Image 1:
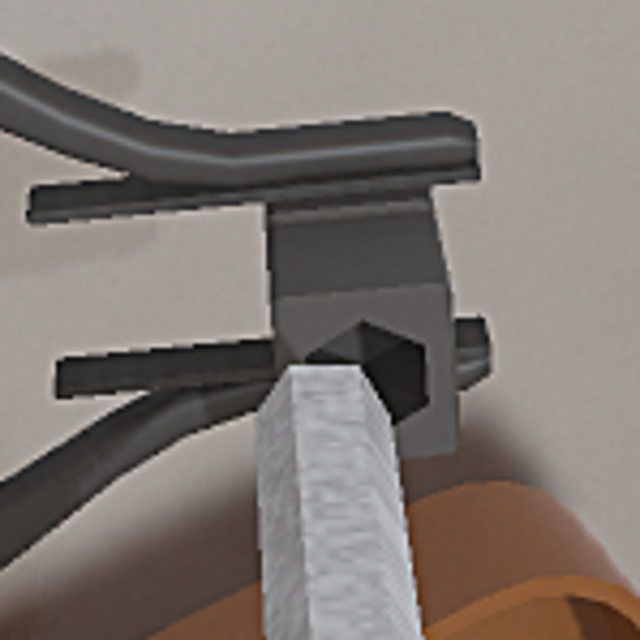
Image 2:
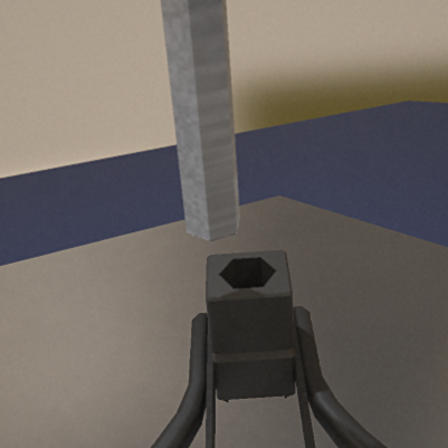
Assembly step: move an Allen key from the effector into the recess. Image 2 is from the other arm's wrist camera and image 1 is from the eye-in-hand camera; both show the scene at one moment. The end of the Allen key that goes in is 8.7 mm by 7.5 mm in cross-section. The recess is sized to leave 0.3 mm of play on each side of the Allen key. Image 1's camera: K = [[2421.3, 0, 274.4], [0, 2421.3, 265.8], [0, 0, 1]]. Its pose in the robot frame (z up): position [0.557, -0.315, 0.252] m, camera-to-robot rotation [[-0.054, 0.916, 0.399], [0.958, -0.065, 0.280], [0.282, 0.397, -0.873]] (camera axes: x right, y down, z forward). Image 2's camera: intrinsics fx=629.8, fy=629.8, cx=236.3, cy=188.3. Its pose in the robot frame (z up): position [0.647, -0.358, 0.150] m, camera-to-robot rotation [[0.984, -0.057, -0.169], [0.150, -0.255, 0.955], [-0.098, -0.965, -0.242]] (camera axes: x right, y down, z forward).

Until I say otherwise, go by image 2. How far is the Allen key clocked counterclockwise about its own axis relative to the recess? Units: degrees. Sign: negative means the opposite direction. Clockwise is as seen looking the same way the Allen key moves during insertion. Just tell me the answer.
+23

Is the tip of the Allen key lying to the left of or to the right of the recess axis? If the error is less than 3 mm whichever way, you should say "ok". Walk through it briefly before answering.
Tip at (214, 227), recess at (247, 272)
Gap along the axis ≈ 11.2 mm
Pushed straight in, it lands at (219, 287)
Its miss has a component of 28.7 px left
Scale that way ≈ 6.19 px/mm
Offset = 28.7 / 6.19 = 4.6 mm
So: Left

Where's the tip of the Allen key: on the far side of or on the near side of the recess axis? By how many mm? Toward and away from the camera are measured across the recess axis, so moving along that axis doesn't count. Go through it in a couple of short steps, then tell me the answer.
Image 2: tip at (214, 227), recess at (247, 272)
Image 1: tip at (321, 412), recess at (367, 380)
Let g be the gap along the axis, d the offset away from image 2's camera, and s the offset to the right in image 2
s ≈ -4.6 mm
In image 2 it looks 7.0 mm out along the axis: 0.8 g + 0.59 d + 0.02 s = 7.0
In image 1 it looks -3.2 mm across the axis (right is positive): 1.0 d - 0.01 s = -3.2
Solving: g = 11.3 mm, d = -3.2 mm
So: Near side, 3.2 mm

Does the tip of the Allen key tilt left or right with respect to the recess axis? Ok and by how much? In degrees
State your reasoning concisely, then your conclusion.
Tip at (214, 227)
30 mm back along its center line: (196, 29)
If it were straight, that would be at (194, 29)
The difference has a component of 2.1 px right
At about 7.83 px/mm, that's 2.1 / 7.83 = 0.3 mm
Its back end leans asin(0.3 / 30) = 1° that way, so its tip points left
So: Left, 1°
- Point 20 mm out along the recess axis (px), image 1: (388, 543)
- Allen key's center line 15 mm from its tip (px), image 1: (334, 546)
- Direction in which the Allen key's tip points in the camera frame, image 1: [-0.03, -0.47, 0.88]
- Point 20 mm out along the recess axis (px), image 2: (239, 163)
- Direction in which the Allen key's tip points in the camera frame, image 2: [0.06, 0.87, 0.48]
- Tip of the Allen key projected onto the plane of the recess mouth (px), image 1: (313, 327)

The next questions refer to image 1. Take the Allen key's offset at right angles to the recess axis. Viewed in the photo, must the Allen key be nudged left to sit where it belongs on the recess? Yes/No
No
